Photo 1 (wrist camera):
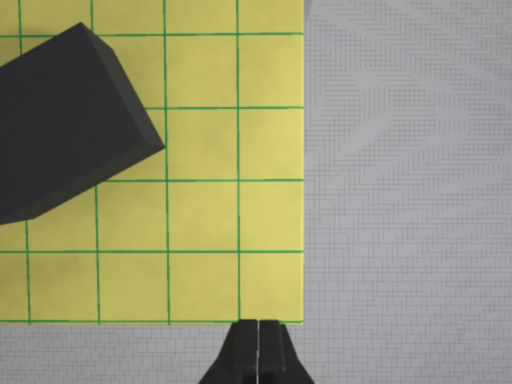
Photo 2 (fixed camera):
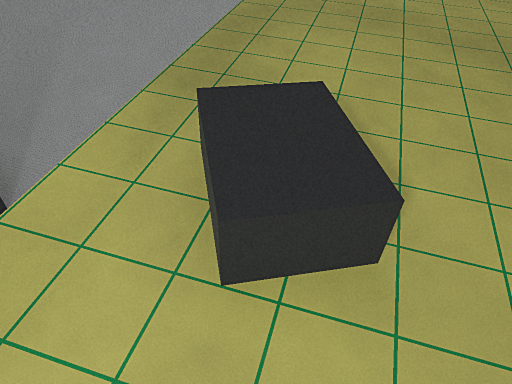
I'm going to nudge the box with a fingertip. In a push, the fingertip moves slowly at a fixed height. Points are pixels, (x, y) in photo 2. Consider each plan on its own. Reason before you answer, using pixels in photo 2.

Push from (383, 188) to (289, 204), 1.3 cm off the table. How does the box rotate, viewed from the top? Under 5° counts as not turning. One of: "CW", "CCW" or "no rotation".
Center of mass: (279, 168)
Looking along the push, its line passes 2.1 cm left of the center of mass.
Pushing on the left turns it clockwise.
Answer: CW

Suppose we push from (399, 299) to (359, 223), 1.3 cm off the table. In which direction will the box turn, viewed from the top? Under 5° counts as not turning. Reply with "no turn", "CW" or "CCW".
Center of mass: (279, 168)
Looking along the push, its line passes 3.9 cm right of the center of mass.
Pushing on the right turns it counterclockwise.
Answer: CCW

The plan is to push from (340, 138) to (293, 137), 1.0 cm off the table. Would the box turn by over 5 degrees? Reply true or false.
Center of mass: (279, 168)
Looking along the push, its line passes 5.6 cm right of the center of mass.
Pushing on the right turns it counterclockwise.
Answer: true

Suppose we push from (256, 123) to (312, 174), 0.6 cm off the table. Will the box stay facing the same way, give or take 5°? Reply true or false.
Center of mass: (279, 168)
Looking along the push, its line passes 3.1 cm left of the center of mass.
Pushing on the left turns it clockwise.
Answer: false

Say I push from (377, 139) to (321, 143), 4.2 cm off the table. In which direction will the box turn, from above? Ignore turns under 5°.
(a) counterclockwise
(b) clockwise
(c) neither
Center of mass: (279, 168)
Looking along the push, its line passes 0.1 cm left of the center of mass.
That leaves almost no lever to turn it.
Answer: c
